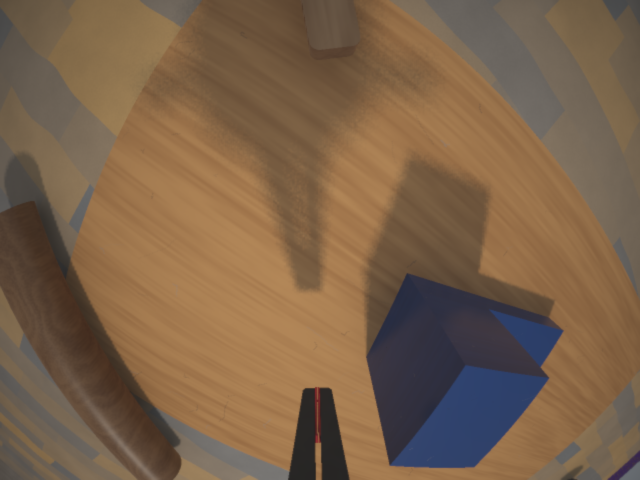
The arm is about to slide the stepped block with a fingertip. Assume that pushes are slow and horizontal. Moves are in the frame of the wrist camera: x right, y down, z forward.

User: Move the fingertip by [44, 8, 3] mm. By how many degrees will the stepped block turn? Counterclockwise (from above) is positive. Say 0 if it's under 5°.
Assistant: 11

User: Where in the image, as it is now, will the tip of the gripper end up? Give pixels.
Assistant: [411, 399]

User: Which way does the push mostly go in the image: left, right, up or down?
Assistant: right

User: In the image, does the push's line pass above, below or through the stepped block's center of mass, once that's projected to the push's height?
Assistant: Below it

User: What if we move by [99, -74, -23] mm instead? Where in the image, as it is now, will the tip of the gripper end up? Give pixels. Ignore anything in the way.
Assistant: [558, 219]

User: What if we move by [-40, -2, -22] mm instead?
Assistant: [213, 406]

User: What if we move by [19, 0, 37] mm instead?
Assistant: [352, 360]

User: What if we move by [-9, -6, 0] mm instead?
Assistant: [296, 378]

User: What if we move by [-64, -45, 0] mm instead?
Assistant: [170, 287]

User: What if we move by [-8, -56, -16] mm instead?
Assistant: [292, 267]

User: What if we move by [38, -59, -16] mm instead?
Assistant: [421, 258]

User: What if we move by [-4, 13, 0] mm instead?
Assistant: [309, 416]
